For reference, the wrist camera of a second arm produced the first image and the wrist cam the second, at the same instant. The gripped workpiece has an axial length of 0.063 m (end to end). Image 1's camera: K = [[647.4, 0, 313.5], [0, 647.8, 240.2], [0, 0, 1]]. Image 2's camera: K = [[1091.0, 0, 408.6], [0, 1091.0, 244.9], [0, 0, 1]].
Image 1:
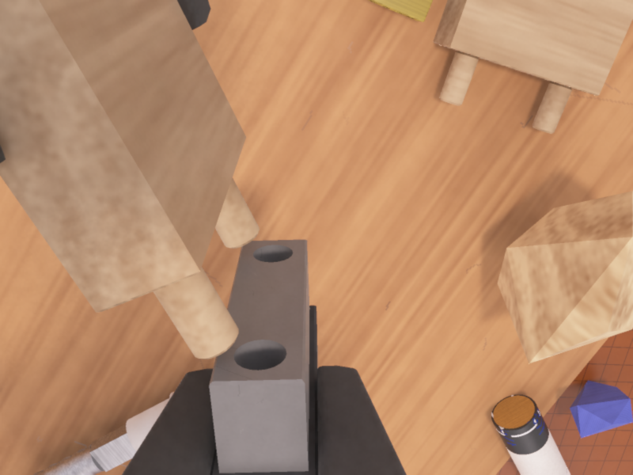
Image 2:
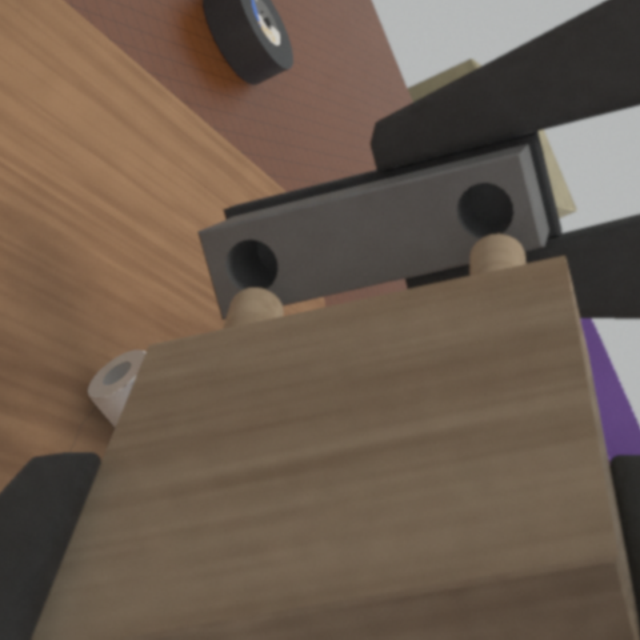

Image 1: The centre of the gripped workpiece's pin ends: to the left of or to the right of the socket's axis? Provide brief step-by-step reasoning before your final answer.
Tip at [232, 284], socket at [267, 296]
Gap along the axis ≈ 2.8 mm
Pushed straight in, it lands at [233, 298]
Its miss has a component of 33.8 px left
Scale that way ≈ 5.85 px/mm
Offset = 33.8 / 5.85 = 5.8 mm
Final answer: left
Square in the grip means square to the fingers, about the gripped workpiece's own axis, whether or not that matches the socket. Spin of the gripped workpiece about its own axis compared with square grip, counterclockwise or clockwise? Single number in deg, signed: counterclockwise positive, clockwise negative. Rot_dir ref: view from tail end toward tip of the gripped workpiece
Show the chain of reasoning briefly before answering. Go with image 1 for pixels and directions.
Across its tip, its midline runs from [213, 291] to [251, 277]
Square in the fingers, that would run from [215, 288] to [250, 280]
So it's rolled about 15° counterclockwise
Final answer: +15
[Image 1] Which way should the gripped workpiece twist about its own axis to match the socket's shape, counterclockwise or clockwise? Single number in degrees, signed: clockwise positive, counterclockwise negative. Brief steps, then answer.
Across its tip, its midline runs from [213, 291] to [251, 277]
Matched to the socket, that would run from [213, 291] to [251, 276]
So it's rolled about 1° clockwise
Final answer: -1
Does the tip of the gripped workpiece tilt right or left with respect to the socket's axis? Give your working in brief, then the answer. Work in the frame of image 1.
Tip at [232, 284]
30 mm back along its center line: [141, 126]
If it were straight, that would be at [216, 108]
The difference has a component of 76.9 px left
At about 6.74 px/mm, that's 76.9 / 6.74 = 11.4 mm
Its tail end leans asin(11.4 / 30) = 22° that way, so its tip points right
Final answer: right
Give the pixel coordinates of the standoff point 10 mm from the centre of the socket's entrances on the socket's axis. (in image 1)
[264, 244]
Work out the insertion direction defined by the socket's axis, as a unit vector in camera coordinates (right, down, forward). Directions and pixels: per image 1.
[0.03, 0.91, 0.42]
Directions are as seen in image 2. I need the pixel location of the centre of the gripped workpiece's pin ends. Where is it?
[375, 282]
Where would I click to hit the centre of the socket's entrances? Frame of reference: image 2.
[365, 239]
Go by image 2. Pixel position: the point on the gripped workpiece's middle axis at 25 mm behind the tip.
[362, 395]
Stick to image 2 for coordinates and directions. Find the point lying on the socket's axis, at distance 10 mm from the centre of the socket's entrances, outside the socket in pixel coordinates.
[350, 251]
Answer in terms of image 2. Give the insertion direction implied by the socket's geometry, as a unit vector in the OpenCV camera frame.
[0.16, -0.16, 0.97]
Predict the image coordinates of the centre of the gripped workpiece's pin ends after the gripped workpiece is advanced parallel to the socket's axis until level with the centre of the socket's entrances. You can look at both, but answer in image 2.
[379, 278]
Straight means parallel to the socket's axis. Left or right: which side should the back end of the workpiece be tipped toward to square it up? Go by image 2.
Left
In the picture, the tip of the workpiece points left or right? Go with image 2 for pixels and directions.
left
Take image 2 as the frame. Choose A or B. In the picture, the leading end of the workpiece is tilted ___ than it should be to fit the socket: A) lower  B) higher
B
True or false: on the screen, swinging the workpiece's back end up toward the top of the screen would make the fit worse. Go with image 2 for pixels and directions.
False
